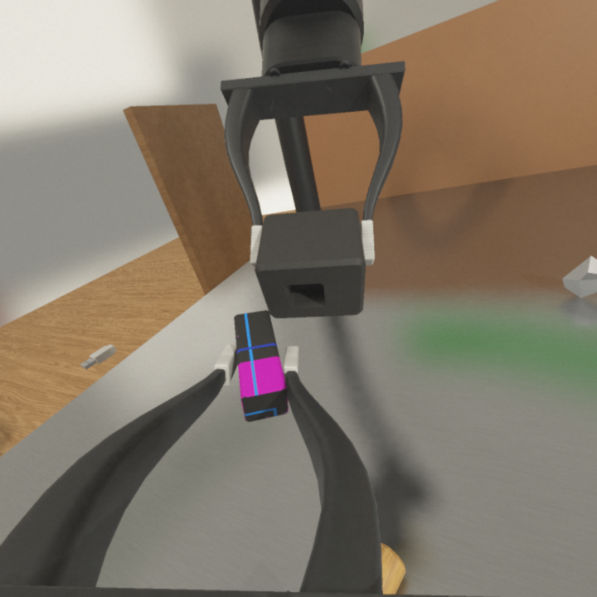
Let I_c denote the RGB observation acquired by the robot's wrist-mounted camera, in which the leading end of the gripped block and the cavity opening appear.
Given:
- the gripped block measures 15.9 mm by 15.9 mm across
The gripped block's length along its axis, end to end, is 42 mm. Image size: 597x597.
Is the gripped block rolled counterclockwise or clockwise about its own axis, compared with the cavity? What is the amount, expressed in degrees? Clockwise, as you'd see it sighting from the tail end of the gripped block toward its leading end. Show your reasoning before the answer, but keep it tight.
Across its leading end, its midline runs from [235, 327] to [270, 322]
Matched to the cavity, that would run from [236, 329] to [269, 320]
So it's rolled about 8° clockwise
Answer: clockwise, 8°

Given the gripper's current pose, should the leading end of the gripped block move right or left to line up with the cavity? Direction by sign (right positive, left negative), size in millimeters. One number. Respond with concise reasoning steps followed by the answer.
Leading end at [253, 324], cavity at [305, 296]
Gap along the axis ≈ 6.6 mm
Pushed straight in, it lands at [255, 313]
Its miss has a component of 48.8 px left
Scale that way ≈ 2.2 px/mm
Offset = 48.8 / 2.2 = 22.2 mm
Answer: 22.2

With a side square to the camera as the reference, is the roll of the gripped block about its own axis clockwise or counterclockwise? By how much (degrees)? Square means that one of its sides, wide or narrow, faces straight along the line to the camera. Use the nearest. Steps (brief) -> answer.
Across its leading end, its midline runs from [235, 327] to [270, 322]
Square to the camera, that would run from [235, 327] to [270, 321]
So it's rolled about 1° clockwise
Answer: clockwise, 1°

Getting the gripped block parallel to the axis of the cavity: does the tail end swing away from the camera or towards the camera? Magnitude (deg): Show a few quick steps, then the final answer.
If it were straight, the gripped block would be seen about 58° from end-on
It's seen about 43° from end-on
Its tail end leans 58 - 43 = 15° towards the camera, so its leading end points away from the camera
Answer: away, 15°

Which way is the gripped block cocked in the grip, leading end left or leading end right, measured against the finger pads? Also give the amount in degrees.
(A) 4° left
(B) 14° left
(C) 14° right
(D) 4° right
B

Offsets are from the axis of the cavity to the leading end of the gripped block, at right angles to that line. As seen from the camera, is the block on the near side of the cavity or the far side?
far

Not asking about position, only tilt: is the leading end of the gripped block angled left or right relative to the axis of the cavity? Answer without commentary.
left

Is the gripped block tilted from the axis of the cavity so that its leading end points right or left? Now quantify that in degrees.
left, 14°
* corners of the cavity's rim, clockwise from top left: [284, 285], [323, 283], [325, 307], [290, 308]
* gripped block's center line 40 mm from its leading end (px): [265, 400]
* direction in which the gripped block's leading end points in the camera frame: [-0.23, -0.59, 0.77]
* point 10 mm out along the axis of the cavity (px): [305, 315]
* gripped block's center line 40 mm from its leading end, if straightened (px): [238, 414]
